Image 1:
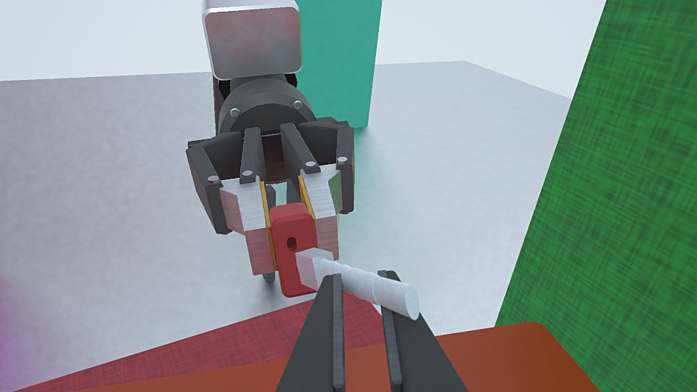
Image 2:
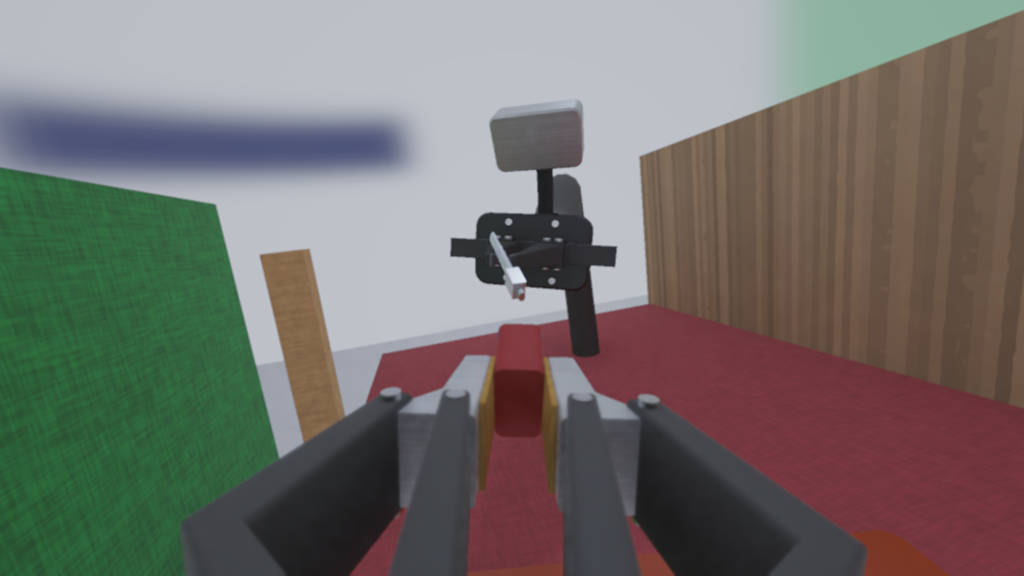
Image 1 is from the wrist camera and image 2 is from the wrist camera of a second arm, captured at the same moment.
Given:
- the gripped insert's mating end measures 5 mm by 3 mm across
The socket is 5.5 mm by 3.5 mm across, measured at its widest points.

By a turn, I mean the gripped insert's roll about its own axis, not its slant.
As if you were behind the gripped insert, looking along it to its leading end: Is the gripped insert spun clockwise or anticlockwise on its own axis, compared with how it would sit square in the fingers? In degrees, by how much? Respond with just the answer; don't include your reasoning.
7.7° anticlockwise
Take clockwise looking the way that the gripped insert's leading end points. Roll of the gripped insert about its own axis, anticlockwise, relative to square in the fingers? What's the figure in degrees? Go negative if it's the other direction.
7.7
